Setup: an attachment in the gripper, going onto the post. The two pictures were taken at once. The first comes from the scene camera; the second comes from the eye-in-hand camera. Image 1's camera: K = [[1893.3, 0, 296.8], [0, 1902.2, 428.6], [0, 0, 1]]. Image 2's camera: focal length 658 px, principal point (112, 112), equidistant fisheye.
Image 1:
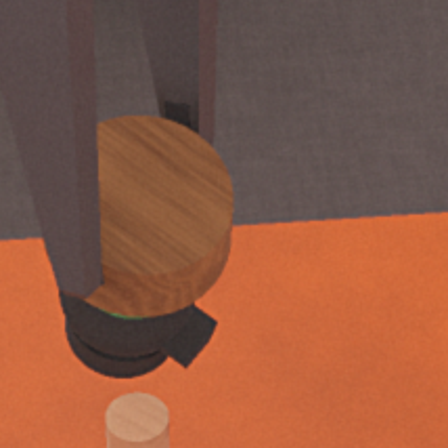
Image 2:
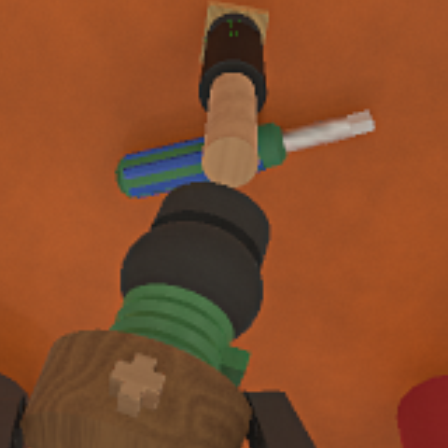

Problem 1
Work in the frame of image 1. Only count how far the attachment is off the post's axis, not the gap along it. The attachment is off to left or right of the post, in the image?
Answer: Left

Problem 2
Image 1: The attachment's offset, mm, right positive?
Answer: -3 mm

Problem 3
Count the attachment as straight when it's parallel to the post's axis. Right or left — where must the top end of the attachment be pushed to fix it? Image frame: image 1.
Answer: It must be pushed to the left.

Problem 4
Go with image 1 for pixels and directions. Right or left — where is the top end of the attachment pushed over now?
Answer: It is pushed over to the right.

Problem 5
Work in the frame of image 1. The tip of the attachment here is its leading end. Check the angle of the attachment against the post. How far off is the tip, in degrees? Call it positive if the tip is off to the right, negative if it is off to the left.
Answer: -5°

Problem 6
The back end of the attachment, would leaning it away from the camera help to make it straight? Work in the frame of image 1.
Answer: Yes

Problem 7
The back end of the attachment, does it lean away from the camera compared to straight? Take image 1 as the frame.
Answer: No

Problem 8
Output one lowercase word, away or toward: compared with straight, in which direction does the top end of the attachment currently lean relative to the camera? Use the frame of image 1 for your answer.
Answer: toward

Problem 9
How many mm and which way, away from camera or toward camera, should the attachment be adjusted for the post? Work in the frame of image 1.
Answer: 1 mm away from the camera.

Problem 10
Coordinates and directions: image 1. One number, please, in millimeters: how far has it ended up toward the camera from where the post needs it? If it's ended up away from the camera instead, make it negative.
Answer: +1 mm
